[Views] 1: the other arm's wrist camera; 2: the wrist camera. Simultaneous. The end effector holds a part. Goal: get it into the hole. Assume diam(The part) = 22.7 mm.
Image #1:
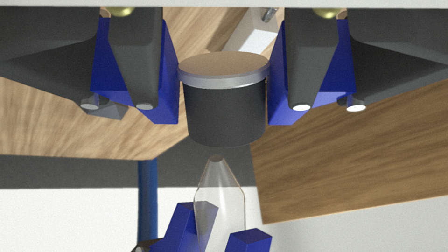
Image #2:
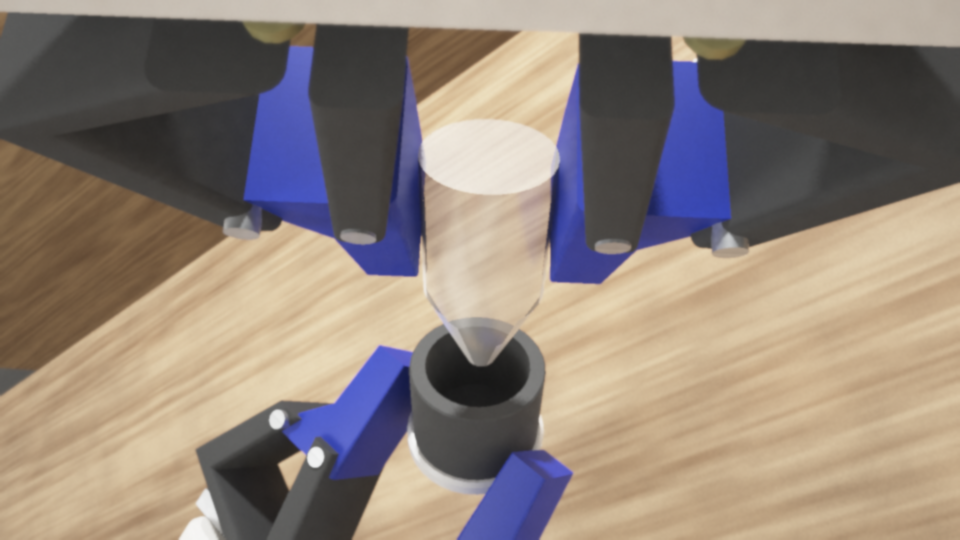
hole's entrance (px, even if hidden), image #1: (226, 128)
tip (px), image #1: (216, 158)
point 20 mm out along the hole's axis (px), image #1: (229, 170)
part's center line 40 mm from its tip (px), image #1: (221, 231)
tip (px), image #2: (481, 355)
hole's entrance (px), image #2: (477, 364)
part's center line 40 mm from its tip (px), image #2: (487, 197)
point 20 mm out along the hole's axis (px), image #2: (479, 300)
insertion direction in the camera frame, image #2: [-0.03, 0.75, 0.66]
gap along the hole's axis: 10.7 mm
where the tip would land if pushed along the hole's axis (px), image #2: (479, 388)
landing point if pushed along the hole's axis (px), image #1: (214, 135)

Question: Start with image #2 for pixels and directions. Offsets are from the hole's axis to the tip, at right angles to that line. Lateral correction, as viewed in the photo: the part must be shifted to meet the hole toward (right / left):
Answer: Left

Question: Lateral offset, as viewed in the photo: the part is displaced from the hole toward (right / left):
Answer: Right

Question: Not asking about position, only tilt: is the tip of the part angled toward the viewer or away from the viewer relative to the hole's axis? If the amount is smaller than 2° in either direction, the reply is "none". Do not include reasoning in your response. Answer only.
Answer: none

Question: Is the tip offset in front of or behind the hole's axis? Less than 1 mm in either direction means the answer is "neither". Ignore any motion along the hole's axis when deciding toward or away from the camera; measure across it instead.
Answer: in front
